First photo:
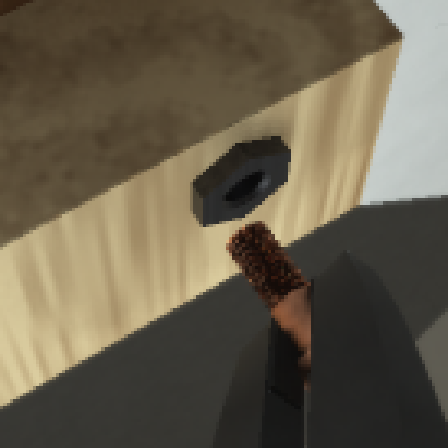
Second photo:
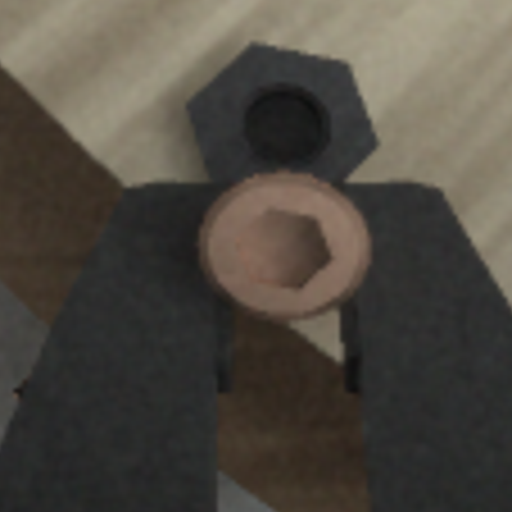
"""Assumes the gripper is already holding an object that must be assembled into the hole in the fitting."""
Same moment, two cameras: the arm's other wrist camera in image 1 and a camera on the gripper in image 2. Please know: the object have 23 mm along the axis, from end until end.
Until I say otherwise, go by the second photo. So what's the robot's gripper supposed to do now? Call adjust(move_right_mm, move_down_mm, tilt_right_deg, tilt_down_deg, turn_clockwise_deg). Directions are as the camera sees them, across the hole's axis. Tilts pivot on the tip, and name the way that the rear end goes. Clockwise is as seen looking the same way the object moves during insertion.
adjust(-0.4, -8.1, 0, -1, 0)
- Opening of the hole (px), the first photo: (246, 189)
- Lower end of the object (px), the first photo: (245, 235)
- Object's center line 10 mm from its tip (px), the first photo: (290, 298)
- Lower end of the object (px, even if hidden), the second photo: (285, 224)
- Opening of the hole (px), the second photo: (282, 127)
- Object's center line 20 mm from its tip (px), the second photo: (284, 245)
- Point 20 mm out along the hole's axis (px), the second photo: (282, 119)
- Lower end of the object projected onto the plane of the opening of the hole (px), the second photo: (285, 220)
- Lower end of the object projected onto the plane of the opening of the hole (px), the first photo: (210, 187)
